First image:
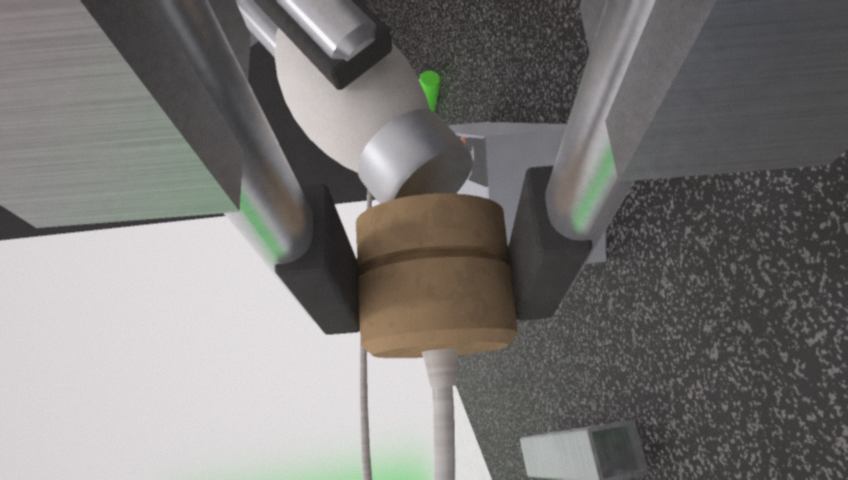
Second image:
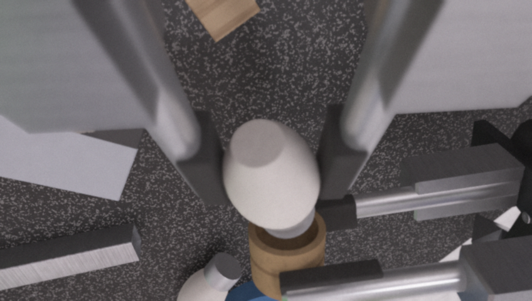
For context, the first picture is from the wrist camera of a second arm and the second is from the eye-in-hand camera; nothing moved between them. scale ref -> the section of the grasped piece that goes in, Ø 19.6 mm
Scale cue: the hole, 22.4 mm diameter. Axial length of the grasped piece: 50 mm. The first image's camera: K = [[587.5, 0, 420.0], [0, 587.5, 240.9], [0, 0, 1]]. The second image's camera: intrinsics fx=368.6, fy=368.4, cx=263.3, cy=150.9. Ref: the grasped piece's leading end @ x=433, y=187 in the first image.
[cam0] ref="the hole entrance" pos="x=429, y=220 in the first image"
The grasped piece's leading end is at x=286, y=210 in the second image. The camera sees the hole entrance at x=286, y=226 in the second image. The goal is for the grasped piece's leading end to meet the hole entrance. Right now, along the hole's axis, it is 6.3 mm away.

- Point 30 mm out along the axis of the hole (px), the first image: x=418, y=77
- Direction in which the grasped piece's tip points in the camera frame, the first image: [0.57, 0.72, -0.40]
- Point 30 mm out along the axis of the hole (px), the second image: x=285, y=154
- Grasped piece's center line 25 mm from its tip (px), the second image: x=275, y=184
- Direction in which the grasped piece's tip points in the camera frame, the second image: [0.18, 0.45, 0.88]
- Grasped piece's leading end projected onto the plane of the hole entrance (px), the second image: x=286, y=224
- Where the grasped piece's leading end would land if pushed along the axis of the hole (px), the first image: x=435, y=219
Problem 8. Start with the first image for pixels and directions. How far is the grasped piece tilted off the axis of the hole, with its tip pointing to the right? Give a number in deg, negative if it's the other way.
31
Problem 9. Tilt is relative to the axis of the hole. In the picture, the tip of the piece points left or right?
right
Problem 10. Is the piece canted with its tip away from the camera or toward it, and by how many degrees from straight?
Tip toward the camera, 11°
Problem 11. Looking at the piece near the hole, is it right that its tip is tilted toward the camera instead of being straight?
Yes
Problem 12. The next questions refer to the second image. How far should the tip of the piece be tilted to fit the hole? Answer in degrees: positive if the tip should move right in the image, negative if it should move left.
-7°
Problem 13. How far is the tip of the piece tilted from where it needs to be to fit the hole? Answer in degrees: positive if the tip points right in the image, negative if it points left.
+7°
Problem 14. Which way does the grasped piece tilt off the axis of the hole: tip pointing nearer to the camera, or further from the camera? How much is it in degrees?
32° further
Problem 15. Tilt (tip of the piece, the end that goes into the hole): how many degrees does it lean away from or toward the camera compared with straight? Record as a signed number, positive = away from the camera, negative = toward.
32°
